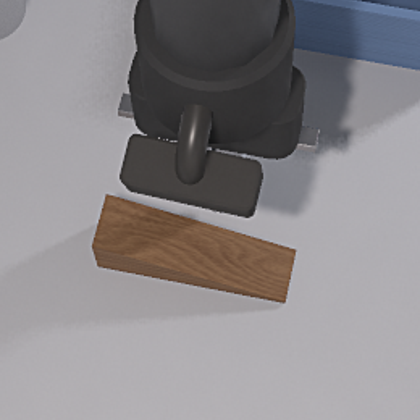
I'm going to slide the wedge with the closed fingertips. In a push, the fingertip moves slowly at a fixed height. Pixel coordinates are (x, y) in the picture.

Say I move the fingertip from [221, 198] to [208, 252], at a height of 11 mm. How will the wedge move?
It slides, and turns clockwise by about 25° (seen from above).
